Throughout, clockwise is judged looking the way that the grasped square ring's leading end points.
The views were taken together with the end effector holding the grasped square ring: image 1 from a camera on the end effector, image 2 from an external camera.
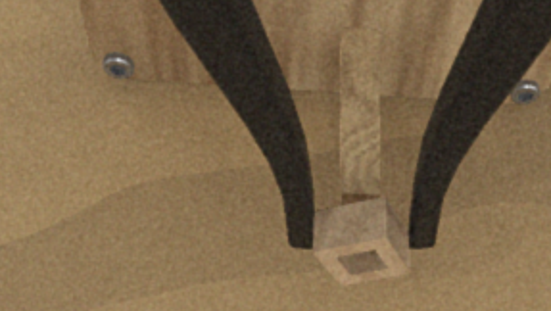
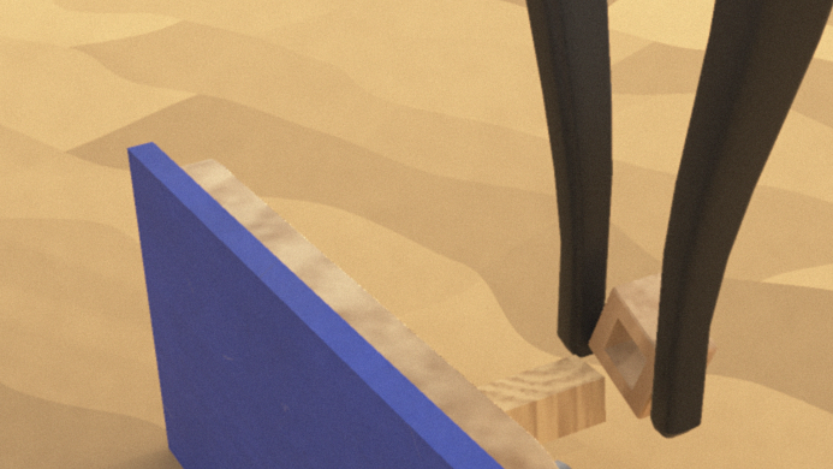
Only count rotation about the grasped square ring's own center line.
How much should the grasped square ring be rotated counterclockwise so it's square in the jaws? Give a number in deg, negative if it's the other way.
-22
